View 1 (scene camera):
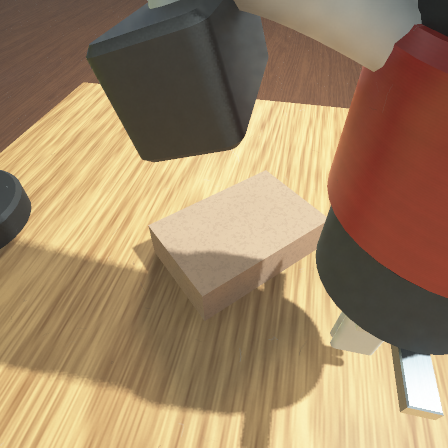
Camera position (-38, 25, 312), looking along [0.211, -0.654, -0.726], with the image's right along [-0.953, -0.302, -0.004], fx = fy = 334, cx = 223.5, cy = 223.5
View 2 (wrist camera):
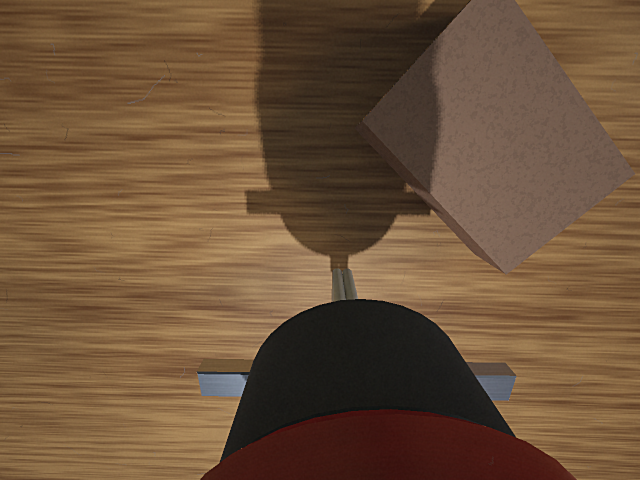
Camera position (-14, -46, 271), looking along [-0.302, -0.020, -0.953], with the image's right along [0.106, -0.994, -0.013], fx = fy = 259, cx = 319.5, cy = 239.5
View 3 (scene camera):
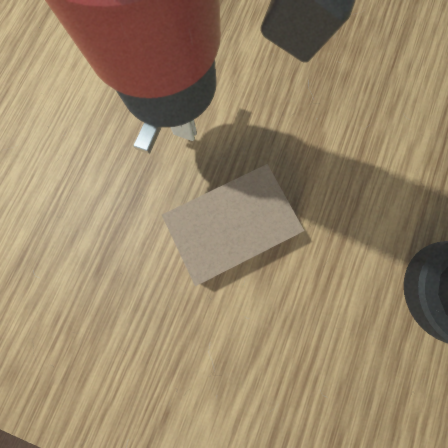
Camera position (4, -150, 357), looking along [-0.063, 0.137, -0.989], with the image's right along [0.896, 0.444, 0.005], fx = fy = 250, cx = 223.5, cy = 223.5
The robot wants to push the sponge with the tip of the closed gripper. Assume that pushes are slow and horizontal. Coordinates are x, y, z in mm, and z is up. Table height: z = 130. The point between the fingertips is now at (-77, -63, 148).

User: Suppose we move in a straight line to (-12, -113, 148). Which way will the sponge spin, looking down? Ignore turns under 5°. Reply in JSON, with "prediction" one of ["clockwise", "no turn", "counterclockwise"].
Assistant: {"prediction": "no turn"}

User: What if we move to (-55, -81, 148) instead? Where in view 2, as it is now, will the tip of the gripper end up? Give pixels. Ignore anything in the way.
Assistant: (382, 249)

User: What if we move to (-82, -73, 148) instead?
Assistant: (358, 296)

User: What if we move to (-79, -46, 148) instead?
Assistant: (309, 284)

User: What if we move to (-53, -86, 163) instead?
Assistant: (403, 260)

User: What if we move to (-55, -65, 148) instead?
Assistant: (352, 246)
